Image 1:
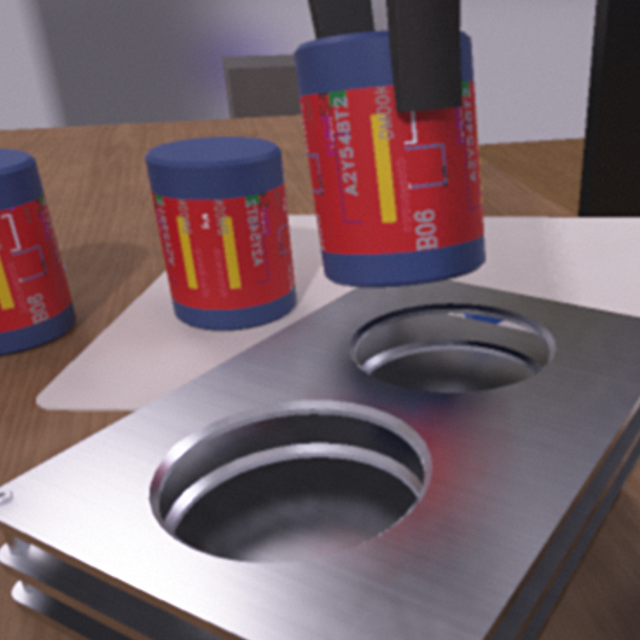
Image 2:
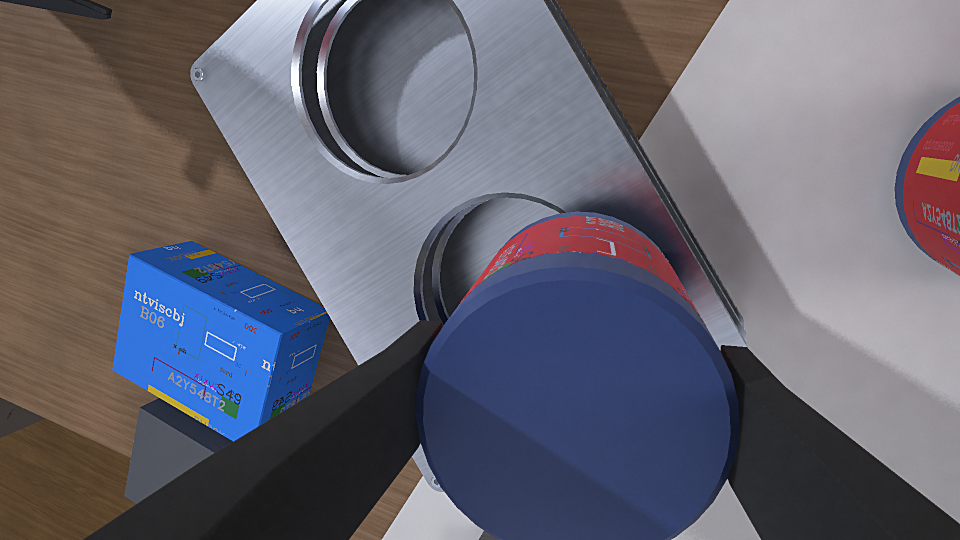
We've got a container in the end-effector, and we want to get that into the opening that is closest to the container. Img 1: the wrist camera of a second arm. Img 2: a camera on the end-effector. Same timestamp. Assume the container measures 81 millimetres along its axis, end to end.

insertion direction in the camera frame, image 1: [0.00, 0.87, 0.48]
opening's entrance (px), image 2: (508, 297)
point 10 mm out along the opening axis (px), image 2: (499, 305)

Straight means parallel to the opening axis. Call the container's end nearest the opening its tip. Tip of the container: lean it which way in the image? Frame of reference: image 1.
Left

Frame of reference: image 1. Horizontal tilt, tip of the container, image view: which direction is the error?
Right
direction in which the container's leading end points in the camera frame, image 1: [0.08, 0.94, 0.33]
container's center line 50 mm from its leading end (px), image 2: (574, 366)

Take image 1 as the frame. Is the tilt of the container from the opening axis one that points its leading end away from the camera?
no

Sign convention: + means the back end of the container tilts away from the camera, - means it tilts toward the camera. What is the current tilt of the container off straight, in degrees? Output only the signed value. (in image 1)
+10
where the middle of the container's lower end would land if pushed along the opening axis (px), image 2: (589, 294)
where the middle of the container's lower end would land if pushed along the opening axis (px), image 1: (407, 316)
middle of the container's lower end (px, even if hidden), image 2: (578, 308)
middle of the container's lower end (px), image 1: (405, 271)

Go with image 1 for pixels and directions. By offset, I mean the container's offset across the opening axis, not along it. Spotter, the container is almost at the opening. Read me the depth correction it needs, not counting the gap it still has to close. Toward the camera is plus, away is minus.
+24 mm
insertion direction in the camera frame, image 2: [0.35, -0.20, 0.91]
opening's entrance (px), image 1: (452, 342)
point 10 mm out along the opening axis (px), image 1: (452, 317)

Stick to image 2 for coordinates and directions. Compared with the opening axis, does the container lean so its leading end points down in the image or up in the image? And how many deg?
0°
